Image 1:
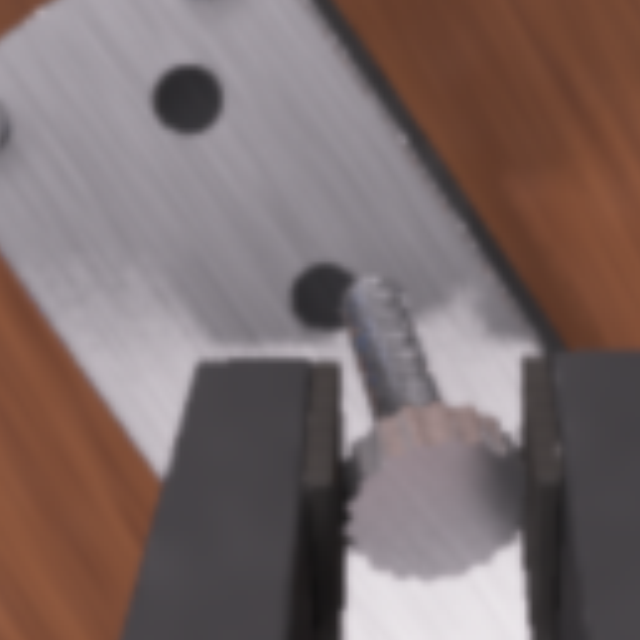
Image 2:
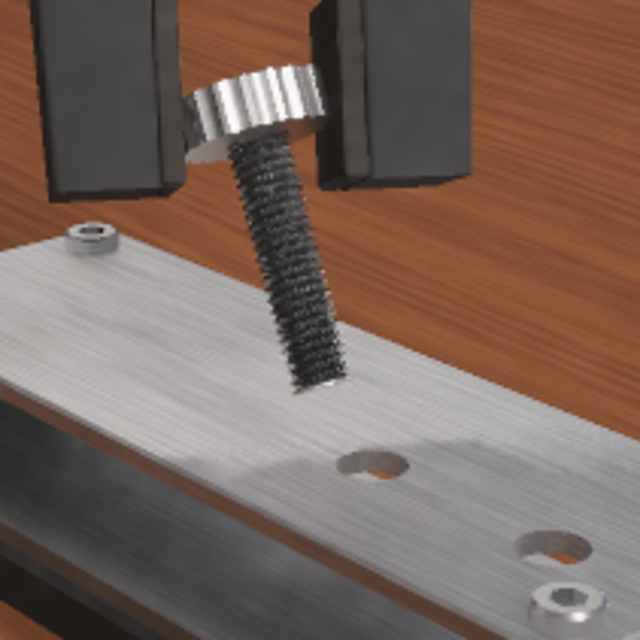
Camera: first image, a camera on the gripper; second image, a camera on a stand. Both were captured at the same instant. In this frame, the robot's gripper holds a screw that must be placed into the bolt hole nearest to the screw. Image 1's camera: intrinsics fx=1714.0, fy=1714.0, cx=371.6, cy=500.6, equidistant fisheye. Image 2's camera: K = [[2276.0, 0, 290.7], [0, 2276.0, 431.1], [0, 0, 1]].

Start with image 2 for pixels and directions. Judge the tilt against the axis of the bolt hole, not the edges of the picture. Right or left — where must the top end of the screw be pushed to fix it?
It must be pushed to the right.
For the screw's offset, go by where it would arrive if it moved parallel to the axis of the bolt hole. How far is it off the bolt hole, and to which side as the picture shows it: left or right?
4.5 mm to the left
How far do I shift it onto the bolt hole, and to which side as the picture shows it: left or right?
4.5 mm to the right
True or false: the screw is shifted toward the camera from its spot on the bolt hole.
True
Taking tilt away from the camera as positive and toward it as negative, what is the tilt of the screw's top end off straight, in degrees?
+26°
